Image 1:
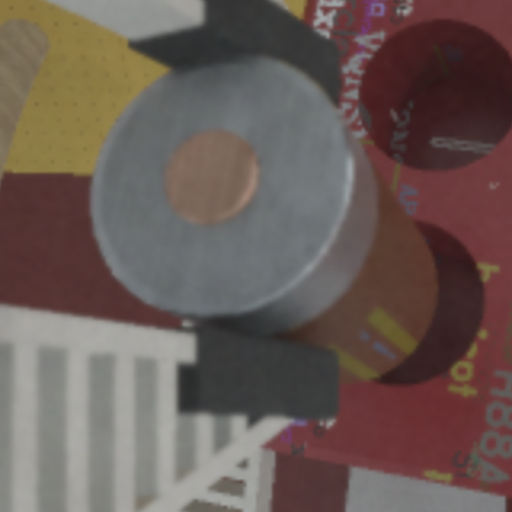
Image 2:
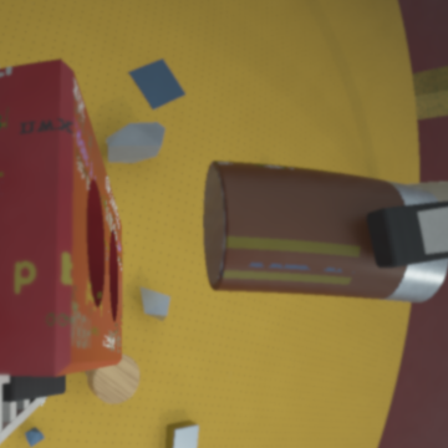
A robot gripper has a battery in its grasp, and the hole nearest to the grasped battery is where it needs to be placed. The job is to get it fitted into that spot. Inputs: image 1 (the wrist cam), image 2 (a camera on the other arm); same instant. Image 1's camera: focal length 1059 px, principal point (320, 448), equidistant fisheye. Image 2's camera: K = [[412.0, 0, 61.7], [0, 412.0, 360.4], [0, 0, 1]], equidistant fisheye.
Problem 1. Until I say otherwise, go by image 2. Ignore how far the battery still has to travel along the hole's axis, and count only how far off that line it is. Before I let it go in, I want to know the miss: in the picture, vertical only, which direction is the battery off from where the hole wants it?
Up

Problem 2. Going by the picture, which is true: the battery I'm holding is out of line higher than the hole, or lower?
higher

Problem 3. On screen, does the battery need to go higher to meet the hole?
No

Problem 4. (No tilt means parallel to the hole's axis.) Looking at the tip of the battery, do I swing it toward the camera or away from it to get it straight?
Away

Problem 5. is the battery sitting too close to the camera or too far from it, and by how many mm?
too close to the camera, 1.7 mm

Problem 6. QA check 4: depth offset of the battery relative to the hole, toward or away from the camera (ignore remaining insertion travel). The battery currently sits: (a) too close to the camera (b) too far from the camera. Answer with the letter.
a
